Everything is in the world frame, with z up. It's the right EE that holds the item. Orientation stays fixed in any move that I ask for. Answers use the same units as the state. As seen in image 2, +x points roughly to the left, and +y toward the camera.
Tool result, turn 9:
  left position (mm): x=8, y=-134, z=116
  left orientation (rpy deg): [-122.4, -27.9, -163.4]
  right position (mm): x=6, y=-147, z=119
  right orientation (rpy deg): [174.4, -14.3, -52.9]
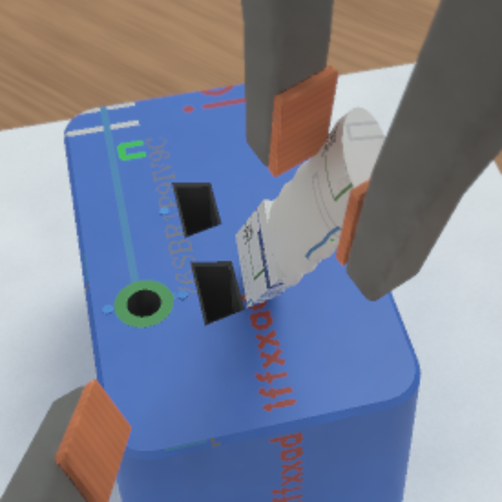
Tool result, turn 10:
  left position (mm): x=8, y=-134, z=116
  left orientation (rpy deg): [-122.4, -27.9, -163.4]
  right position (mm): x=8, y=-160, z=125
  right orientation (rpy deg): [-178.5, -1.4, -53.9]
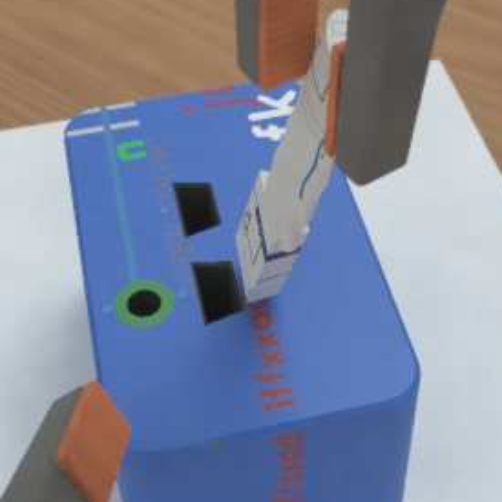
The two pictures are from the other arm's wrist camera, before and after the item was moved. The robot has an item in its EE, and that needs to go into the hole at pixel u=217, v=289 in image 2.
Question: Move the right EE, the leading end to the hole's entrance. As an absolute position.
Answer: x=16, y=-158, z=121
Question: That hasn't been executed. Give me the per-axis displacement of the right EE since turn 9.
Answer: x=2, y=-13, z=6
